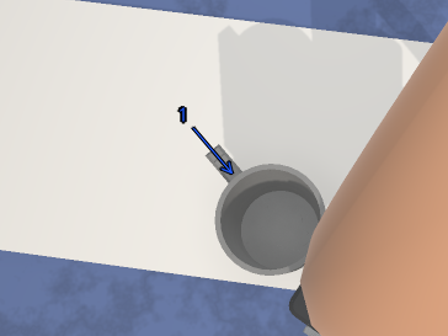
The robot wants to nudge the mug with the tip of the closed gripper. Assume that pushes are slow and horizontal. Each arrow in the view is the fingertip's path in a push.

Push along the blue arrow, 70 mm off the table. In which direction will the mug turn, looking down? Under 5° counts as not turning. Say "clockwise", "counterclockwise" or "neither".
neither
